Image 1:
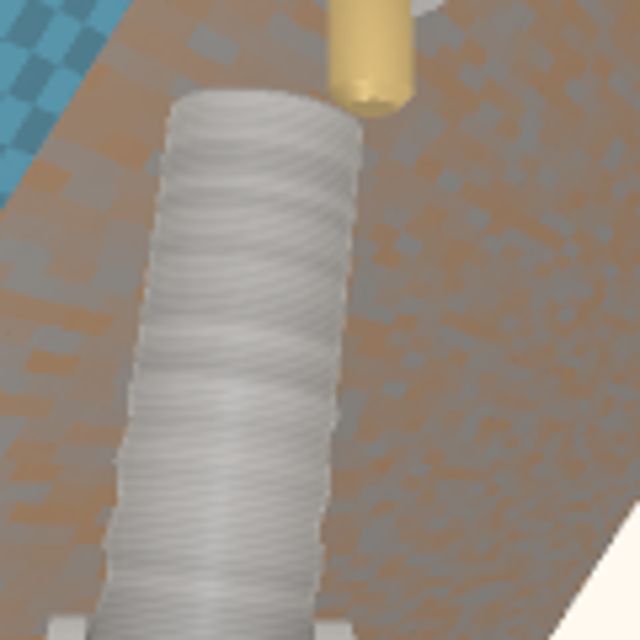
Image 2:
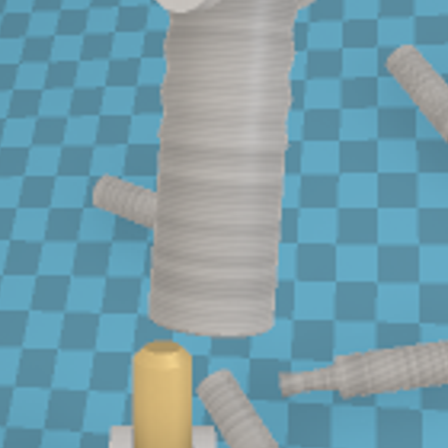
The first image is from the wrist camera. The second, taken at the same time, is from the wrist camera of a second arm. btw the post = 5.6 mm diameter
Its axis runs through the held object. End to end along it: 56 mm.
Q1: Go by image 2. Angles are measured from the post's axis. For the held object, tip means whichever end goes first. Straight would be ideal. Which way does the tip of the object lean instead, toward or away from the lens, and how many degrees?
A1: Toward the lens, 5°
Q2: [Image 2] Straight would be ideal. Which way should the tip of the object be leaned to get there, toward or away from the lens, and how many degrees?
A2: Away from the lens, 5°
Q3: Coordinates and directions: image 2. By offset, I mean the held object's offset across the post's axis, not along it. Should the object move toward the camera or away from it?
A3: toward
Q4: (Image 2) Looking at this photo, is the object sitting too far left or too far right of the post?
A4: It's sitting too far right.
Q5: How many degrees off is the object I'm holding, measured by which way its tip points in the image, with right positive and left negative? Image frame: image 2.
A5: -4°
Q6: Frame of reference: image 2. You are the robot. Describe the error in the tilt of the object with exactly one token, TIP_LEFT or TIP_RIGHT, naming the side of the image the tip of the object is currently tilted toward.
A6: TIP_LEFT
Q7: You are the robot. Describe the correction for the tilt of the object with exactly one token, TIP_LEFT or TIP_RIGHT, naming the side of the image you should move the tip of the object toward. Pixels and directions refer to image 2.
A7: TIP_RIGHT
